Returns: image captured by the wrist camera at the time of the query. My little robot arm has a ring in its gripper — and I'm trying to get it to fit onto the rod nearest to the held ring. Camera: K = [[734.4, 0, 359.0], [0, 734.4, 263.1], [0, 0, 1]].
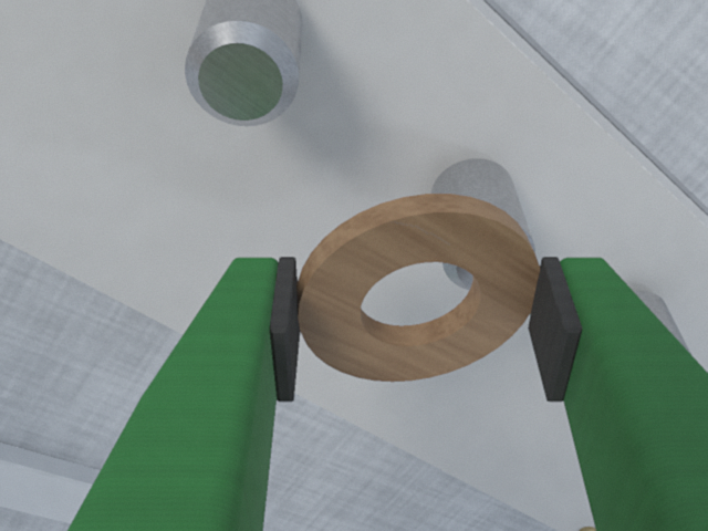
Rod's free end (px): (490, 265)
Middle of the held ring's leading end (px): (415, 285)
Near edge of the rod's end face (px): (486, 239)
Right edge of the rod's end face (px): (525, 258)
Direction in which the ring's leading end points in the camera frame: [-0.15, -0.69, 0.70]
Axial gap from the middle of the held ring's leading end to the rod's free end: 10.2 mm
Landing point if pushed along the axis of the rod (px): (409, 241)
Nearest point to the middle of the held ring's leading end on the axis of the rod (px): (502, 309)
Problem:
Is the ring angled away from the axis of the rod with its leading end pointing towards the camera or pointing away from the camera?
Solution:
Towards
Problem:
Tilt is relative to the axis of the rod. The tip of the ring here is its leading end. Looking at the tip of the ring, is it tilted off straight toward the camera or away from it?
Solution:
Toward
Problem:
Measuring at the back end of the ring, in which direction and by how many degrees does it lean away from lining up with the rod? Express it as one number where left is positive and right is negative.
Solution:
-6°
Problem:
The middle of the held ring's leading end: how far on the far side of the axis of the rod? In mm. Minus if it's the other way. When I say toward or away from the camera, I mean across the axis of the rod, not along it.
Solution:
-8.0
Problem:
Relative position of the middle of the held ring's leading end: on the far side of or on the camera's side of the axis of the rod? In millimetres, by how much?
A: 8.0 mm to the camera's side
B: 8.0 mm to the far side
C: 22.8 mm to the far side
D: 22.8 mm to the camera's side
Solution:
A
